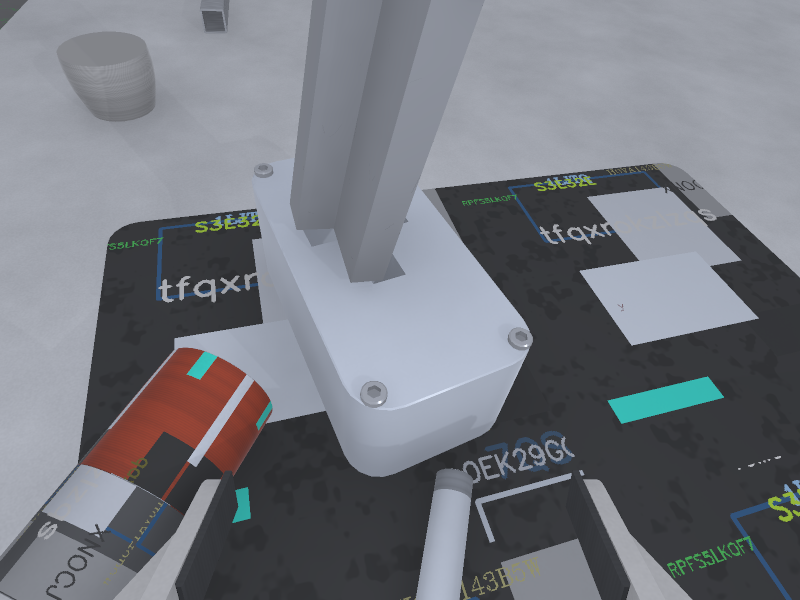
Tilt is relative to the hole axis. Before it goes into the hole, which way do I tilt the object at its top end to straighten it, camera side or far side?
Far side
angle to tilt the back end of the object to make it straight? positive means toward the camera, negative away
-3.5°
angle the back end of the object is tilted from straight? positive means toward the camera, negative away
+3.5°
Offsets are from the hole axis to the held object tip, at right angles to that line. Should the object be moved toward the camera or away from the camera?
away from the camera
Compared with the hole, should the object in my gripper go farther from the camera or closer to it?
It should go farther from the camera.
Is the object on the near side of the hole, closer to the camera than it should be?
Yes
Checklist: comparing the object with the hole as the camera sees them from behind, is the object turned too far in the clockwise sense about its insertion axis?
Yes
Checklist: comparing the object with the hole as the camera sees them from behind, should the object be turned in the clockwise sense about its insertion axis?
No
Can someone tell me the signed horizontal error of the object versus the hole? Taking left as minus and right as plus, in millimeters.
-4.4 mm
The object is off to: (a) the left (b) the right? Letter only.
a
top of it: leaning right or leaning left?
right
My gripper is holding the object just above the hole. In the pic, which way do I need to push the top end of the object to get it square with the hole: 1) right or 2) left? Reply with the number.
2
